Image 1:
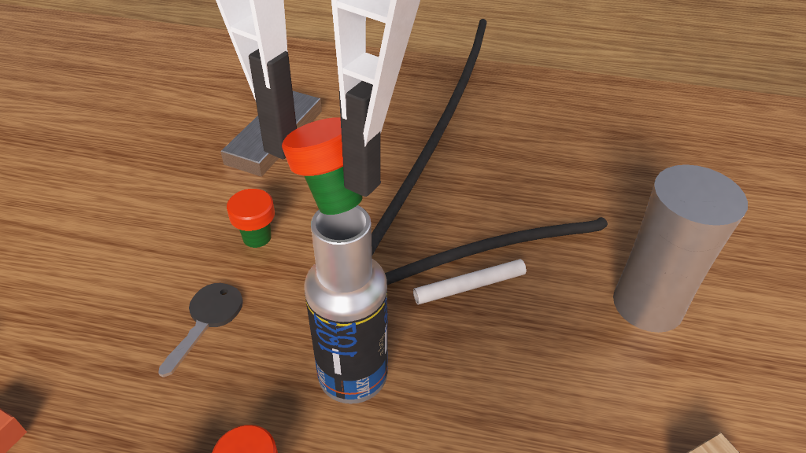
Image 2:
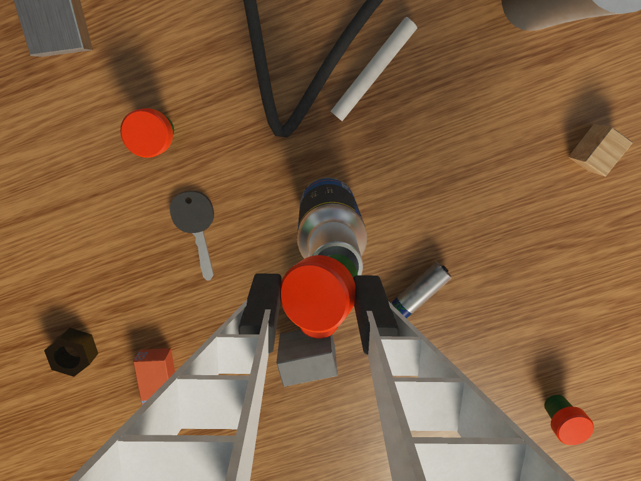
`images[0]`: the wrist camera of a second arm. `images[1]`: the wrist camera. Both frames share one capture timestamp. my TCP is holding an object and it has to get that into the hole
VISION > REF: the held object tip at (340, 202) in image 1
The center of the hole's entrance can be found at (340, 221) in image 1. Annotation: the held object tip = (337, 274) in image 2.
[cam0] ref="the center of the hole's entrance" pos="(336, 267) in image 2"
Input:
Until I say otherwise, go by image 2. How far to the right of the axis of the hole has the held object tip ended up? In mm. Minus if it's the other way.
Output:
0
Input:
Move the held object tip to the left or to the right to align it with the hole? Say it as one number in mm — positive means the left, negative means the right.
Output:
0
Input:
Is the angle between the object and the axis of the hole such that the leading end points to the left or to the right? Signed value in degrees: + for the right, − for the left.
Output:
19.5
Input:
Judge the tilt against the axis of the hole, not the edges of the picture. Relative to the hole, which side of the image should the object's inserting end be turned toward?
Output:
Left
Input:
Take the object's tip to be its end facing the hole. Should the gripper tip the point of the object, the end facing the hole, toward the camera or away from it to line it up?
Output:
Toward the camera
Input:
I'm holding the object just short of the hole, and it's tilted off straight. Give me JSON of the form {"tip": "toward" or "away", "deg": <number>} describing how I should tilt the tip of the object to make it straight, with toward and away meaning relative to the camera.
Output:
{"tip": "toward", "deg": 7.9}
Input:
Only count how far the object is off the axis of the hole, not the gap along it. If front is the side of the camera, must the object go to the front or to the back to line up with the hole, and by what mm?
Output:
To the back, 1 mm.
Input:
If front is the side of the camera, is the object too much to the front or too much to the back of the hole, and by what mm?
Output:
Too much to the front, 1 mm.
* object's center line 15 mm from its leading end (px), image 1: (328, 165)
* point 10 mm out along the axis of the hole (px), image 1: (339, 201)
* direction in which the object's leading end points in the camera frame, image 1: [0.24, 0.84, 0.49]
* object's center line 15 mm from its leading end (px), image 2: (325, 286)
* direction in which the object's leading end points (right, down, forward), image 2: [0.33, -0.23, 0.92]
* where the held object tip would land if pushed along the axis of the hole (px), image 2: (336, 265)
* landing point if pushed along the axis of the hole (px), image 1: (342, 220)
